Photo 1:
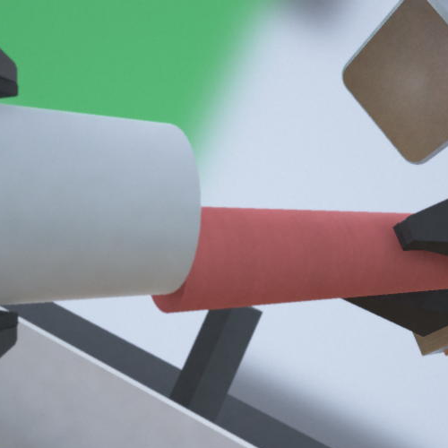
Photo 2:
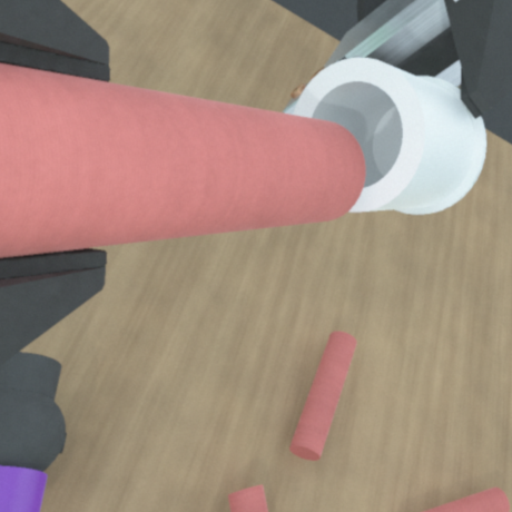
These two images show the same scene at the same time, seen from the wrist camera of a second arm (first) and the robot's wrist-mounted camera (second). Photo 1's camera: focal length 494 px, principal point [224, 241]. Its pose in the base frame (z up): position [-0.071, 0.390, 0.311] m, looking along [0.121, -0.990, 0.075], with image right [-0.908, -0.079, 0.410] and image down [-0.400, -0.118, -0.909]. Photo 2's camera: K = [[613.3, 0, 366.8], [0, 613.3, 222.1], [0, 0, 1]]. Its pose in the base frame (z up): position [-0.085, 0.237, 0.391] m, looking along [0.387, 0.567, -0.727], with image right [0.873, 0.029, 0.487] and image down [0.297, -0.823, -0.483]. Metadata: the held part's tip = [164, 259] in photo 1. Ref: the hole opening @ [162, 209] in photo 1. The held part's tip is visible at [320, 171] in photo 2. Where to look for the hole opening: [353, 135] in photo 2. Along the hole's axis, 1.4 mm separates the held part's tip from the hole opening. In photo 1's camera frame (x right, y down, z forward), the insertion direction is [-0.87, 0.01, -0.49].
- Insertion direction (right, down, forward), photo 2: [0.45, -0.05, 0.89]
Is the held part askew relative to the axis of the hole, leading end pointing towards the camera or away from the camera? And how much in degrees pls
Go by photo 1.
1° towards
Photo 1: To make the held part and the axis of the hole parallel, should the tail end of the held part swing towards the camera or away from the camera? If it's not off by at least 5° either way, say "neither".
neither
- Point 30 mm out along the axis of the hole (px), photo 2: [248, 118]
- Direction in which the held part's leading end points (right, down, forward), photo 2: [0.45, -0.06, 0.89]
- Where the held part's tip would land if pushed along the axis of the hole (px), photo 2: [324, 171]
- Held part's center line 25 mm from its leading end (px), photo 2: [231, 168]
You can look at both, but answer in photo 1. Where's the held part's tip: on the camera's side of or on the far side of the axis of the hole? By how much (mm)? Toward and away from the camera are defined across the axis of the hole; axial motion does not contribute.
3 mm to the far side
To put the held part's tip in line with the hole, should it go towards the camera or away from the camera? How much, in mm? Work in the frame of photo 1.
3 mm towards
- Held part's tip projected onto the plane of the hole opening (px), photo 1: [156, 259]
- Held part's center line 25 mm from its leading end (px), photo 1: [282, 255]
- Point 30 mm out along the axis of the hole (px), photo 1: [307, 213]
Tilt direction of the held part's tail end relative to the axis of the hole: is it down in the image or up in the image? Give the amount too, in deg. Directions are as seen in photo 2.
1° down
